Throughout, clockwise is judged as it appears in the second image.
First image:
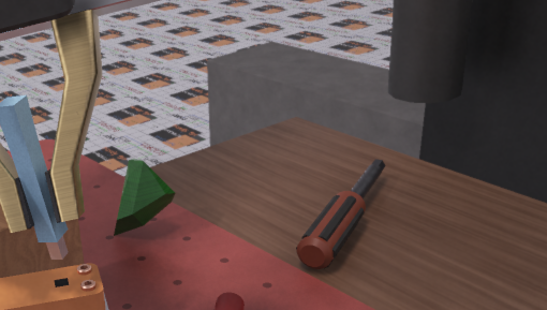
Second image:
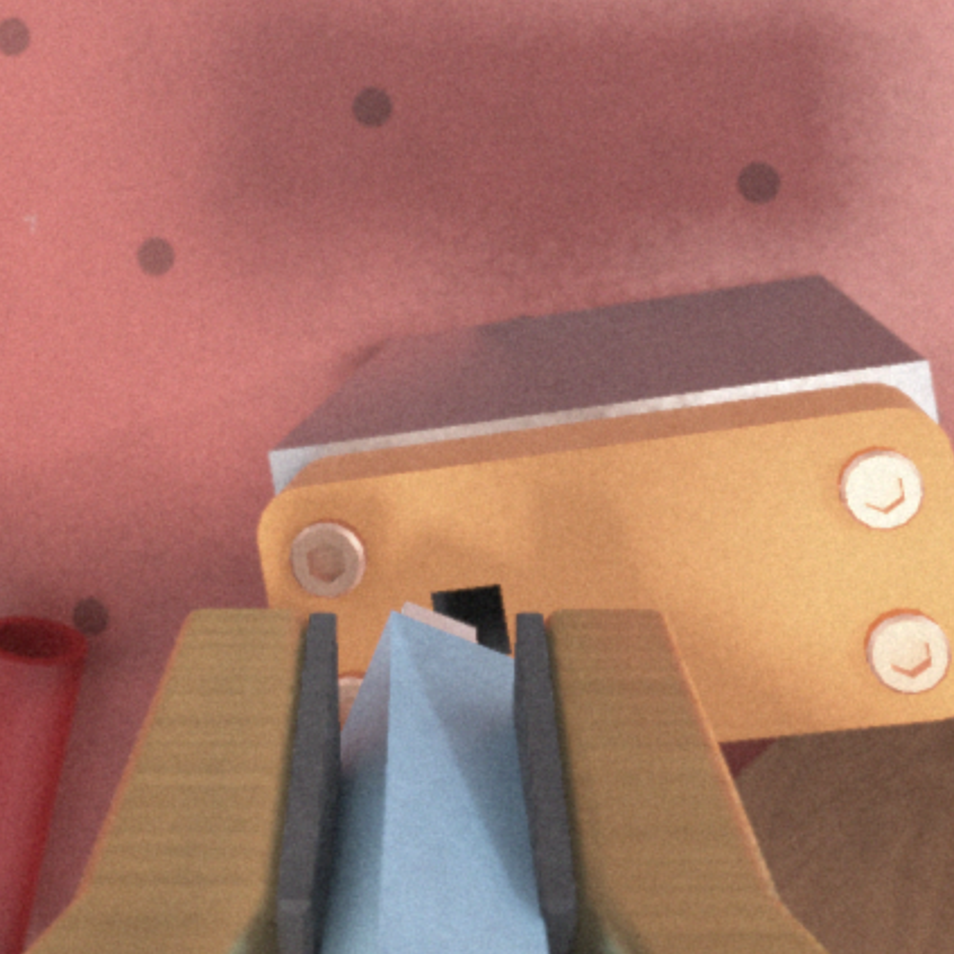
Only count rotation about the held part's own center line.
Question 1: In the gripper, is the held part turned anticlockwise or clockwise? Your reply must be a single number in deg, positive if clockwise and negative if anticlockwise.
22
